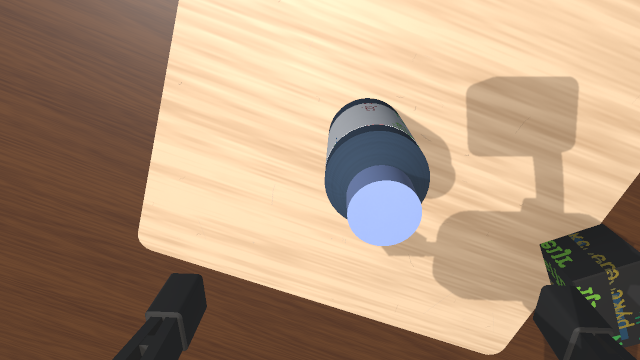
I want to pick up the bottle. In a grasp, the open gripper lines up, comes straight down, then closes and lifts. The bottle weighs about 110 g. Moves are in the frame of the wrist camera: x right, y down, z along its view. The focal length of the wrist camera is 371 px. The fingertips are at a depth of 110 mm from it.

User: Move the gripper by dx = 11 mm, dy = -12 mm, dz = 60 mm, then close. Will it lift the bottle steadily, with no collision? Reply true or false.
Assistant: false

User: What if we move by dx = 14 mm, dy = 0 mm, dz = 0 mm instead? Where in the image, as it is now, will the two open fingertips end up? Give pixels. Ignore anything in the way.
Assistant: (250, 291) and (583, 302)

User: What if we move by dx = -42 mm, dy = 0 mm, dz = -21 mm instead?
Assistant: (11, 316) and (411, 331)

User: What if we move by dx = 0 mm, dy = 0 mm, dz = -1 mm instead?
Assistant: (204, 291) and (537, 303)

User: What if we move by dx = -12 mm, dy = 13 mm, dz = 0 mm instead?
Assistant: (164, 332) and (493, 345)
